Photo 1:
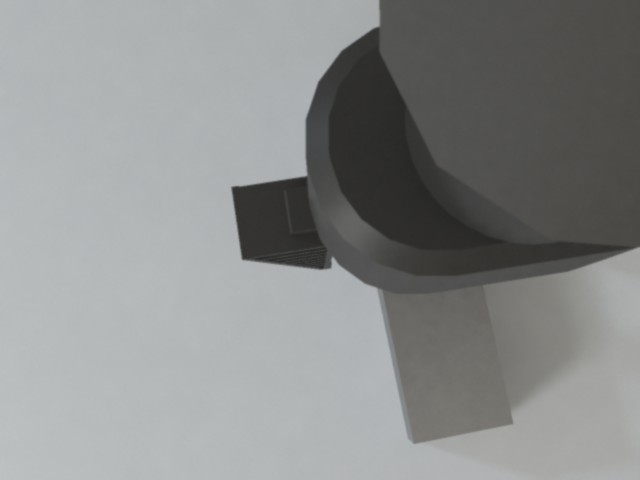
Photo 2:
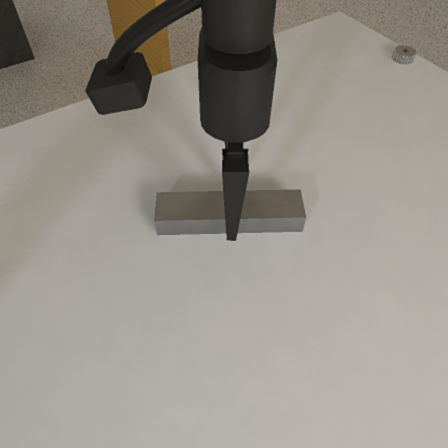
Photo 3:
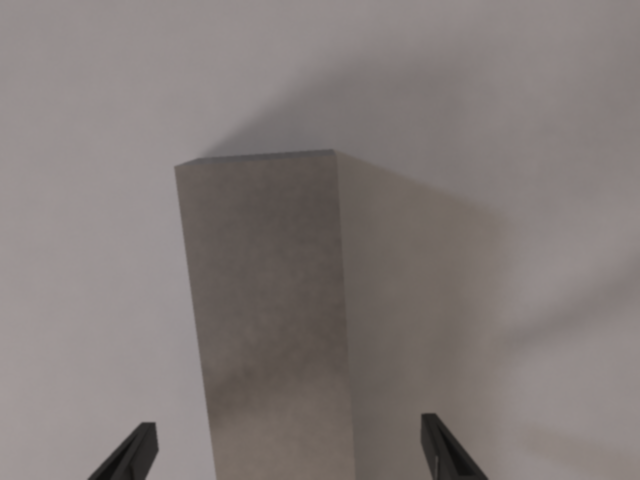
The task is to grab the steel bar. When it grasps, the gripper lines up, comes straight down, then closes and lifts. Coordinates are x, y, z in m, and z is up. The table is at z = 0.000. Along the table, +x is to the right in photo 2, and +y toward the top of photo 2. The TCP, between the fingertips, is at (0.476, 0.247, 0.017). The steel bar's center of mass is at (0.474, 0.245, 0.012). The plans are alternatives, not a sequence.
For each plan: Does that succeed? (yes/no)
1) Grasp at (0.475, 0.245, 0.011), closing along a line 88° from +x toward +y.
yes
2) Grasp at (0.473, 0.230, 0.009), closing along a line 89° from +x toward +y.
yes
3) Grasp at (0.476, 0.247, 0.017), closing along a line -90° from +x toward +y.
yes
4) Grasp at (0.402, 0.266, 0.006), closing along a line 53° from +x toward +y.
no
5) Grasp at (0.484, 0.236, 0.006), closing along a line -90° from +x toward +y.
yes
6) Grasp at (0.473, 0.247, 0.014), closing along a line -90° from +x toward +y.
yes
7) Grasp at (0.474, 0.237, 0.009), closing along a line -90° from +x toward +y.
yes
